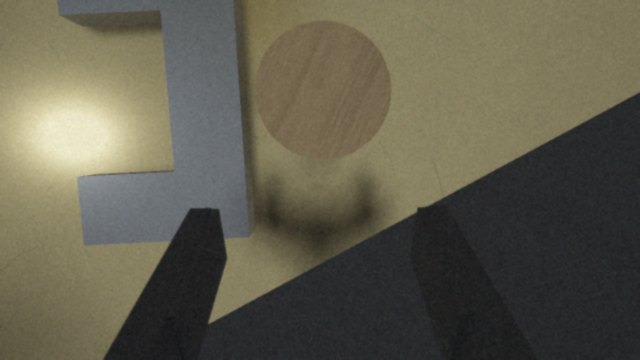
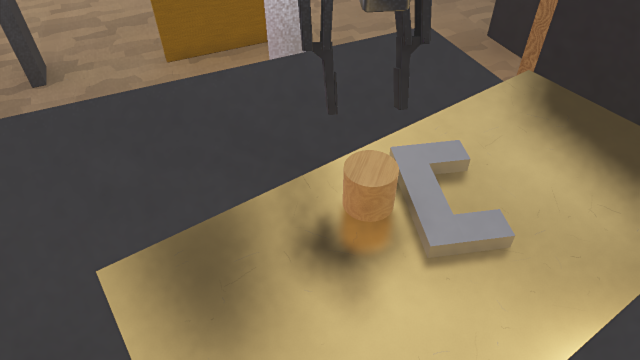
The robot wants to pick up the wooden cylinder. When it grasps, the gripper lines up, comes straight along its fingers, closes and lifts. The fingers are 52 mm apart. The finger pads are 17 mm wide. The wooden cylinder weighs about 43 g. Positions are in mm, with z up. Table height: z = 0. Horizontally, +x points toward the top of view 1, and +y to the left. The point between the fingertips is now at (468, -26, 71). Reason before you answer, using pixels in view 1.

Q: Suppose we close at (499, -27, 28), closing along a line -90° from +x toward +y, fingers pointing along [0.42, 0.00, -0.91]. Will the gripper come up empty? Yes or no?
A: Open fingertips: (253, 127) and (389, 126)
Their height above the table: 28 mm
Way in: clear.
The fingers overlap it by 18 mm from their tips.
Width at the pads: 44 mm
Once gripped, the pads press on it about 10° from head-on.
Weight: about 43 g
Center of mass: (322, 98)
The pads can hold that.
Answer: No
